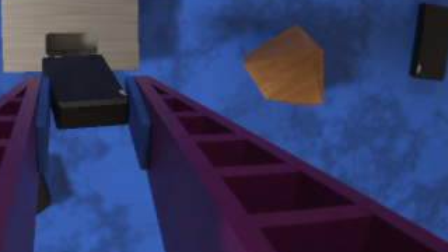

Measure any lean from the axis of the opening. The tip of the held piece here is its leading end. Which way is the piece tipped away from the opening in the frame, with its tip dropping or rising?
rising
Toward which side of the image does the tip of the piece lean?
Left
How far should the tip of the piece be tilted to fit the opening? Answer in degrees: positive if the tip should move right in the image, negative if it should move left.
+8°
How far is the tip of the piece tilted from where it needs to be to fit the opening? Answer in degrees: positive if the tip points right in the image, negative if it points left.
-8°
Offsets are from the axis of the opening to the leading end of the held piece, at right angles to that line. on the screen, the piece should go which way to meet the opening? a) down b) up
b
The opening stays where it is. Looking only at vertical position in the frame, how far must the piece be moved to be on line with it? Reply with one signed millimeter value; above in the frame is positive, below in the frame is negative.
+0.8 mm
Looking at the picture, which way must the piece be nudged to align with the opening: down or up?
Up
